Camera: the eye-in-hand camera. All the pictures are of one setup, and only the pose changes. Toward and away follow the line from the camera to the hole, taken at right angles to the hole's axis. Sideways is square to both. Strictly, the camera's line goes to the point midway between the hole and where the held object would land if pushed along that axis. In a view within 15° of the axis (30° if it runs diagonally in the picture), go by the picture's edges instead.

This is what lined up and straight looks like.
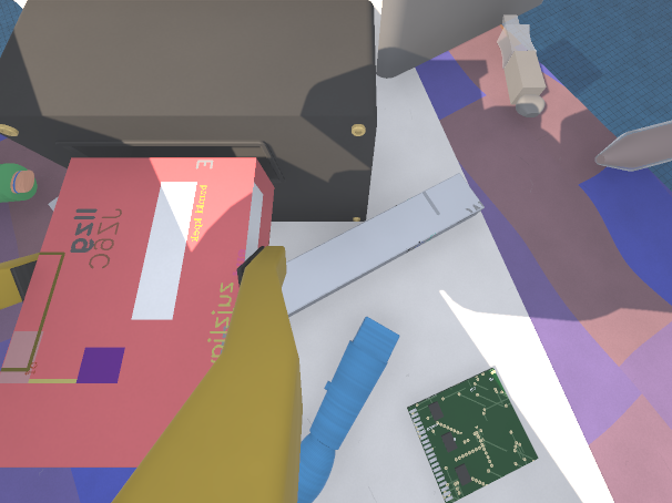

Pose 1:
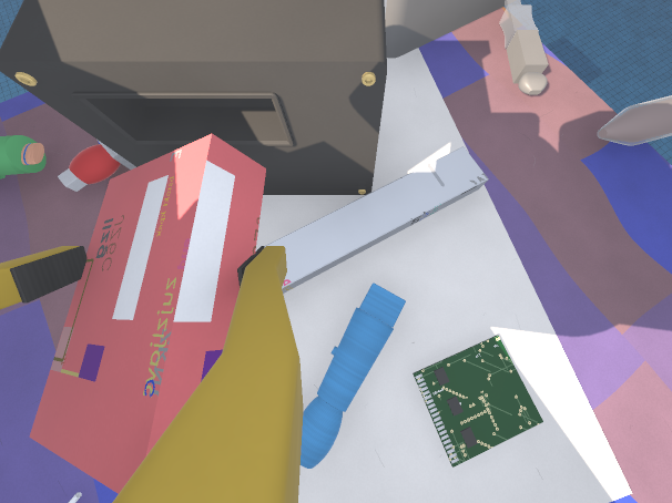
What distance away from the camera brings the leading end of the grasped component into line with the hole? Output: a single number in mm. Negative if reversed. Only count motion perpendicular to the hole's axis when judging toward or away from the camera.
-4.1
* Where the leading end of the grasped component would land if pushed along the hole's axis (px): [193, 129]
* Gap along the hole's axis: 19.3 mm

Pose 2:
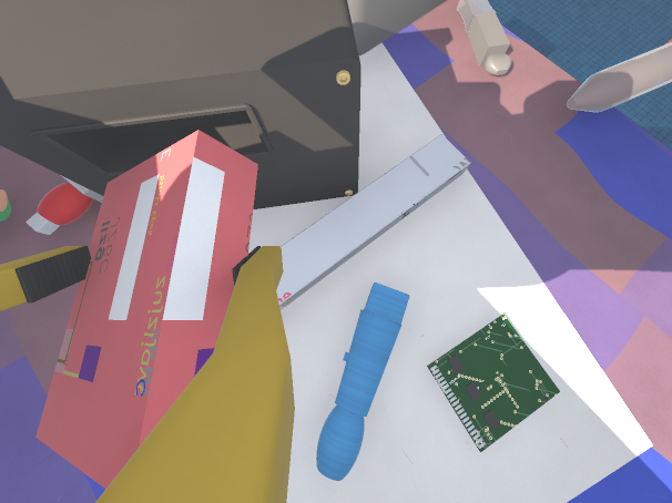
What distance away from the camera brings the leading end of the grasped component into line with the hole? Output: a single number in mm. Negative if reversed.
-3.2
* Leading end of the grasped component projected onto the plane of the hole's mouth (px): [178, 153]
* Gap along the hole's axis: 8.5 mm

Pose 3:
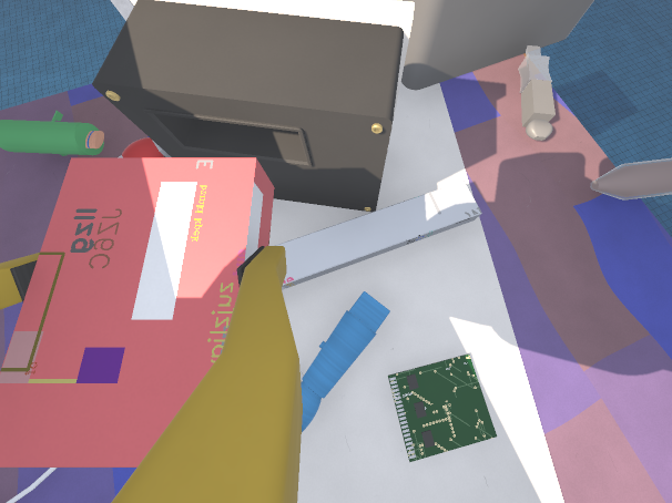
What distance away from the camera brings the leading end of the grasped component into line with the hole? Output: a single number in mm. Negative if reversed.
12.6
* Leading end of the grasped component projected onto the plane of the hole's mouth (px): [206, 111]
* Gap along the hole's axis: 28.3 mm

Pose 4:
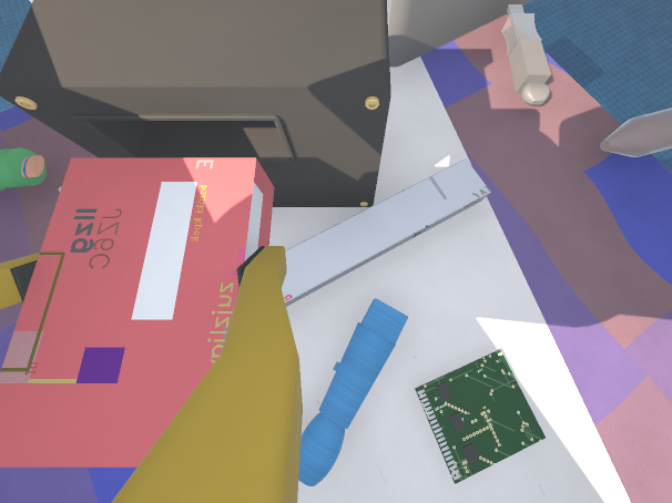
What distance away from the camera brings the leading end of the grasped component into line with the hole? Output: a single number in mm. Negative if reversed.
-3.5
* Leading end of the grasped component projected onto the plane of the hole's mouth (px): [188, 146]
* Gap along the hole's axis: 11.7 mm

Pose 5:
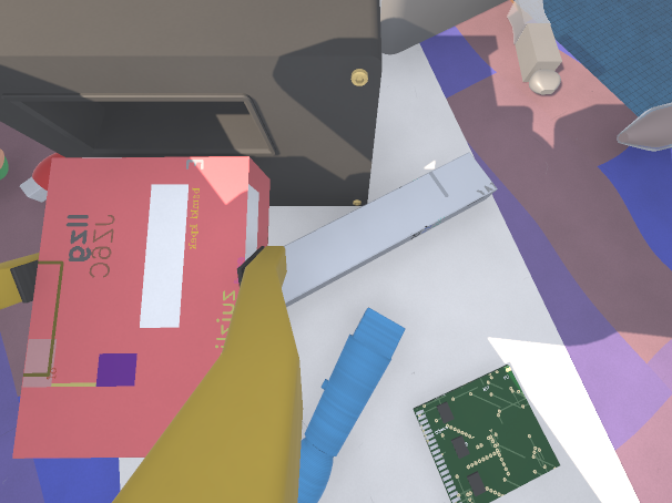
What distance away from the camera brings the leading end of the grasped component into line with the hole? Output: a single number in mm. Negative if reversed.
-8.1
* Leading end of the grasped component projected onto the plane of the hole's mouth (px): [177, 149]
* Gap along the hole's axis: 7.9 mm

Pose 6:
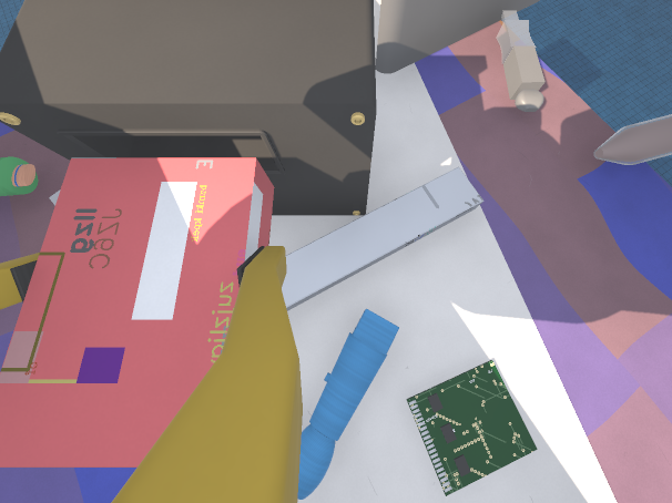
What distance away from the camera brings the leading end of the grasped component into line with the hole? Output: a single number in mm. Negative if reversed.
-0.3
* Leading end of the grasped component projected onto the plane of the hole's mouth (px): [186, 157]
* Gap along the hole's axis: 6.7 mm
